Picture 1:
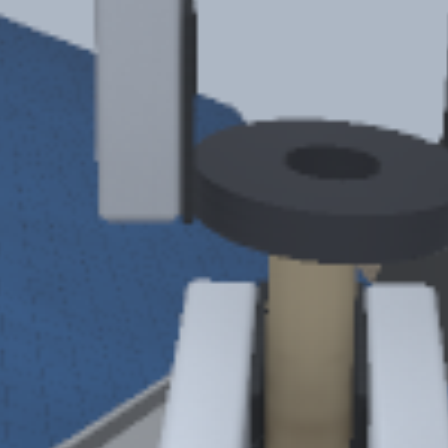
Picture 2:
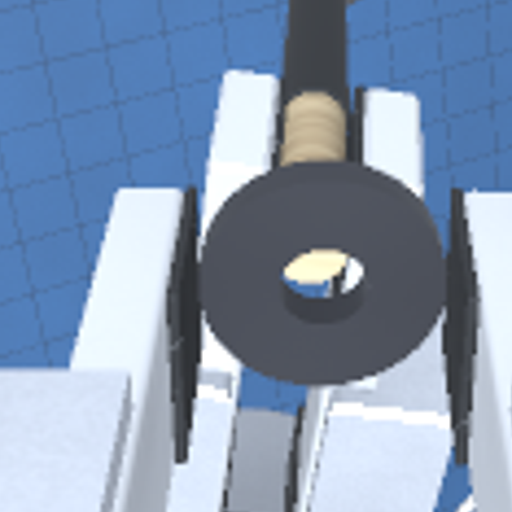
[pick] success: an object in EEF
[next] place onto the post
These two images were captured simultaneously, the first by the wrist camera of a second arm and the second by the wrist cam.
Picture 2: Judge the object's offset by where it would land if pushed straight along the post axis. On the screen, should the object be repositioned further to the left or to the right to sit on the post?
It should be repositioned further to the left.

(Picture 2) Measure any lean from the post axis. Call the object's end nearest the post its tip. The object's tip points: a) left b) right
a

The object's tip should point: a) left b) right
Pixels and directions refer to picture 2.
b

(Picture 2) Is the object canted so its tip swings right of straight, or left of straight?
Left

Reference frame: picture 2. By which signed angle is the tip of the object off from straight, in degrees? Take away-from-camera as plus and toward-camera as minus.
-5°
